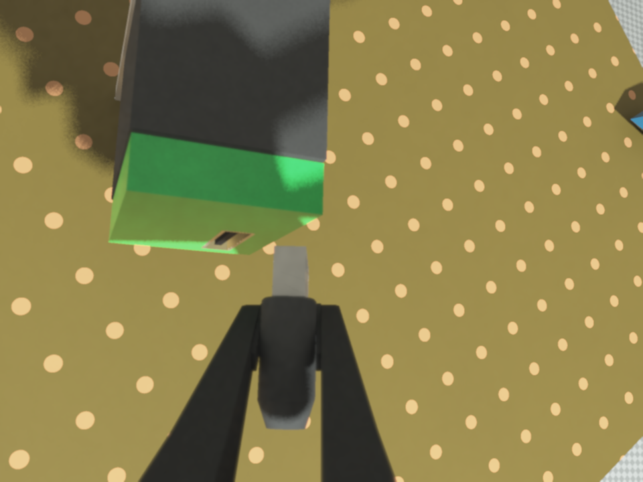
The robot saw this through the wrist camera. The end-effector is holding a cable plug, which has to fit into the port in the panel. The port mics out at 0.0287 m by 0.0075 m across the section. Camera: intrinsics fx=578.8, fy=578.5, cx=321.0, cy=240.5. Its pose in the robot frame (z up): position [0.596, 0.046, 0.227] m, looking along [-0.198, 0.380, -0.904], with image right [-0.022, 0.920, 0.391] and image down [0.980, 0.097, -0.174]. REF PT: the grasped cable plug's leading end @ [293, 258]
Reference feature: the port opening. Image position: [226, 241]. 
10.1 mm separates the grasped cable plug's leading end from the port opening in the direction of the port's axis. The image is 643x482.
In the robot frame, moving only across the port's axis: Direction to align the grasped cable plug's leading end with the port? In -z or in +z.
-z
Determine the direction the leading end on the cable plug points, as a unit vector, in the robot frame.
[-1.00, 0.01, -0.04]
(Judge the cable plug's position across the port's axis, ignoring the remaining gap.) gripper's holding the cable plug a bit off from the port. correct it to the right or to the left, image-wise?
to the left
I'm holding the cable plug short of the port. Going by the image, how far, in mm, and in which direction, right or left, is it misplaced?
18.6 mm, right
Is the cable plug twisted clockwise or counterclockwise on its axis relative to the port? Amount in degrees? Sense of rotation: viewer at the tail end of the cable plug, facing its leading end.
counterclockwise, 23°
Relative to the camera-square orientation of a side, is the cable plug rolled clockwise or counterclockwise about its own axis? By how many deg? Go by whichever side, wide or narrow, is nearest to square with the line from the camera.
counterclockwise, 3°
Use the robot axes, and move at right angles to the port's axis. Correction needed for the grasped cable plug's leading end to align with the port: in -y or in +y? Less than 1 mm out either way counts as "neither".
-y
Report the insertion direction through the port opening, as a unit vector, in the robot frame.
[-1.00, 0.00, 0.00]
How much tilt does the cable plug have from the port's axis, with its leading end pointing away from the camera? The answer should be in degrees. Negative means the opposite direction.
2
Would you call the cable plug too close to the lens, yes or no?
Yes
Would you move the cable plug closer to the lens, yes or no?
No
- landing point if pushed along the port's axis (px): [294, 219]
